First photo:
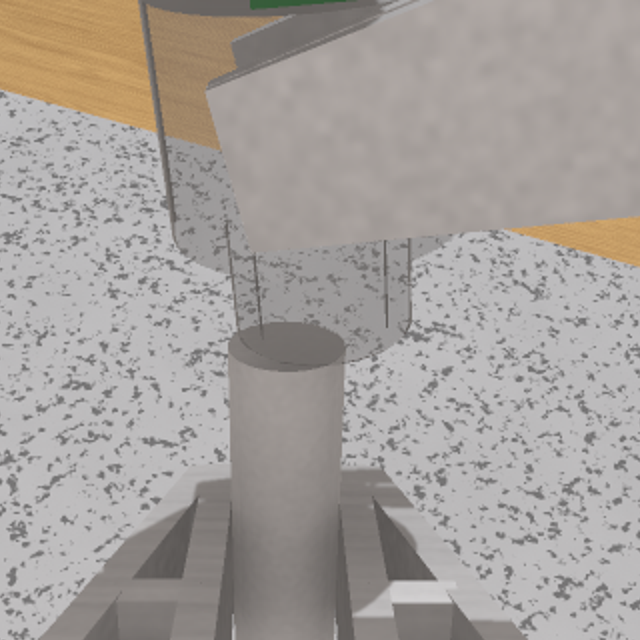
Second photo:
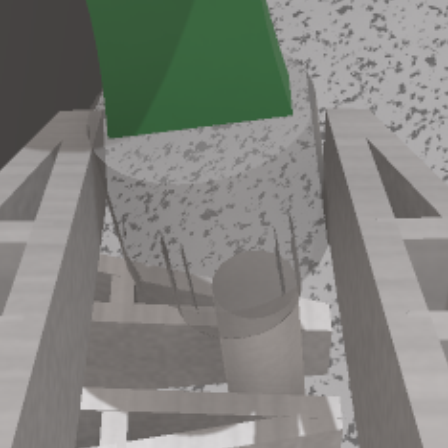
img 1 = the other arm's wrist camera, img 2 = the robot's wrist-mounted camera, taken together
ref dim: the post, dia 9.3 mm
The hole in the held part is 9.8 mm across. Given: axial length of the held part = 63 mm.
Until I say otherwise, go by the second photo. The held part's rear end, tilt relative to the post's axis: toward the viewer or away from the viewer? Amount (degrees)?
5° away
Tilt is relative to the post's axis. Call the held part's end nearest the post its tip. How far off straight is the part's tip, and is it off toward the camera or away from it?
5°, toward the camera
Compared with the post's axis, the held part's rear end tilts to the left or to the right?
left
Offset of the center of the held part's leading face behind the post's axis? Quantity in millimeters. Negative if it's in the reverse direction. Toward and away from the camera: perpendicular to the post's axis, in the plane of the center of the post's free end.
-2.7
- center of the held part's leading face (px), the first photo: (324, 324)
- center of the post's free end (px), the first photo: (286, 345)
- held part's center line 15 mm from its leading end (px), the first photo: (311, 127)
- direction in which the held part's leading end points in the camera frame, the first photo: [0.08, 0.80, 0.59]
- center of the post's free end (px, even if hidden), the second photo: (254, 283)
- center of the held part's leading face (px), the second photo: (238, 291)
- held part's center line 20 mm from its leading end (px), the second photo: (208, 145)
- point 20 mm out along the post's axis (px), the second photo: (239, 152)
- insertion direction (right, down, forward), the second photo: [0.09, 0.71, 0.69]
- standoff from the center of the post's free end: 2.5 mm
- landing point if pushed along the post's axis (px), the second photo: (240, 305)
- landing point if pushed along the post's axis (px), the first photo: (323, 354)
